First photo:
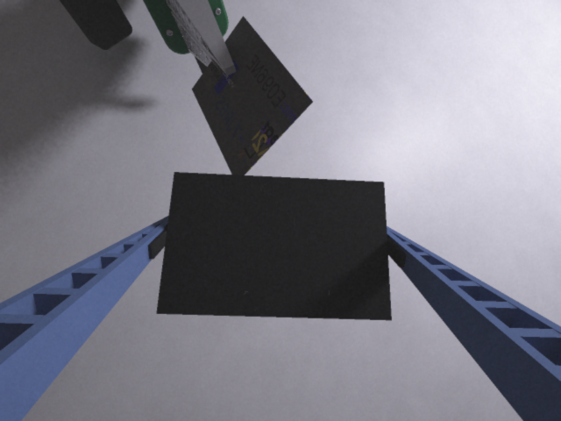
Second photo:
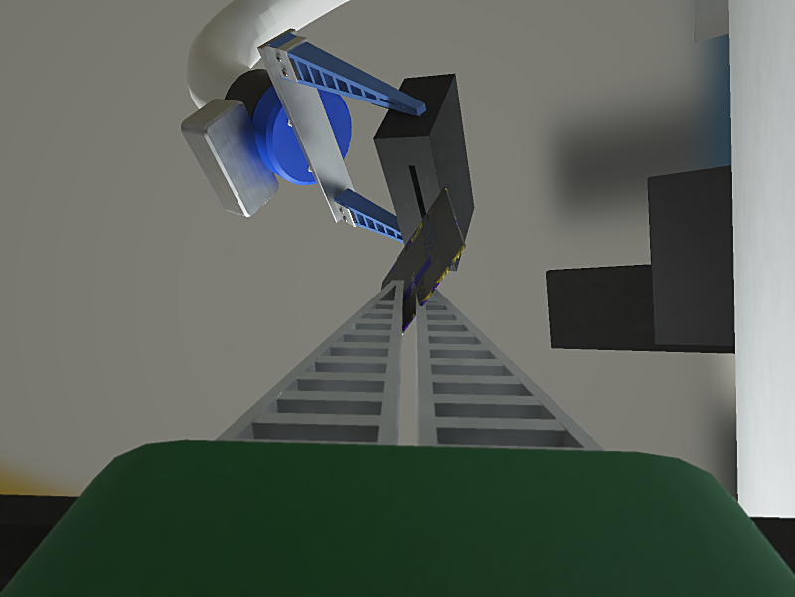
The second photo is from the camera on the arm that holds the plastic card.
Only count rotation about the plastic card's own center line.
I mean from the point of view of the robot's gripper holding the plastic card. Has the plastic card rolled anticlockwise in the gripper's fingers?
No
